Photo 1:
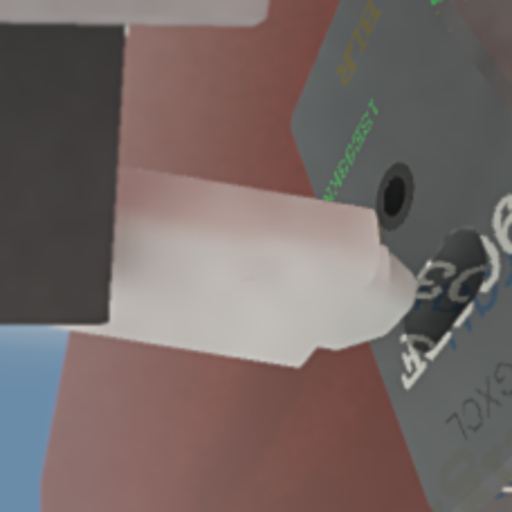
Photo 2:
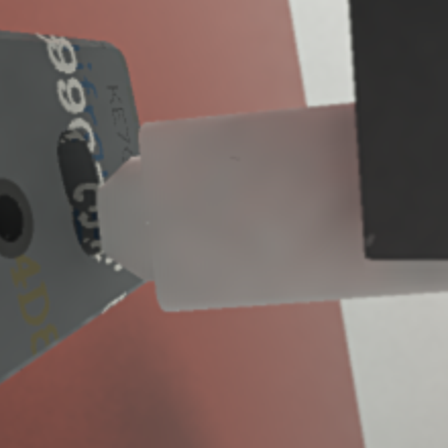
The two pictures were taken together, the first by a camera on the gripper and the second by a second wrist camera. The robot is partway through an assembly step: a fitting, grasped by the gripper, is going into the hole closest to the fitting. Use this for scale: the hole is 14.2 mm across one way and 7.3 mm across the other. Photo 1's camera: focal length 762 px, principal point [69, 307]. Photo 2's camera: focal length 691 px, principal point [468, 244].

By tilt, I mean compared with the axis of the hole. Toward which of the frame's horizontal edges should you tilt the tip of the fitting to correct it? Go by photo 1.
Toward the top edge
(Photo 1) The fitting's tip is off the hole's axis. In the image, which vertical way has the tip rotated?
Down
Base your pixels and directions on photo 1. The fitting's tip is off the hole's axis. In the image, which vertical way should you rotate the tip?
Up
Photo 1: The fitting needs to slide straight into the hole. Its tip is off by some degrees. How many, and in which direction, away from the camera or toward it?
5 degrees, toward the camera.
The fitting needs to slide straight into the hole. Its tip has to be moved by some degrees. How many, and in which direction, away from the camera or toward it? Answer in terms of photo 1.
5 degrees, away from the camera.
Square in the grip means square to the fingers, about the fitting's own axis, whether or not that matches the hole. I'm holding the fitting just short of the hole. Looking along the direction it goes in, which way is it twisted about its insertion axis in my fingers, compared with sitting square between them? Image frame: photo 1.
Clockwise
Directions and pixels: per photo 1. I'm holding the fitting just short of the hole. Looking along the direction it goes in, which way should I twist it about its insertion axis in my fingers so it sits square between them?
Counterclockwise
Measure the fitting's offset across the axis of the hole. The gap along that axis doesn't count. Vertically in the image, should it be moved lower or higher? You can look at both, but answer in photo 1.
Higher
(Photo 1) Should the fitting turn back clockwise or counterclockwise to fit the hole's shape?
counterclockwise
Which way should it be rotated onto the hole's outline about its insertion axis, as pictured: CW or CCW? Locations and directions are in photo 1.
CCW
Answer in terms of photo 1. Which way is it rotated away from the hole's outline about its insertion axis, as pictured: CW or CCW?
CW
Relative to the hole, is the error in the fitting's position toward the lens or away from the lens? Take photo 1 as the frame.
Away from the lens
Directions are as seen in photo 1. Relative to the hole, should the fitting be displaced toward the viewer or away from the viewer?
Toward the viewer
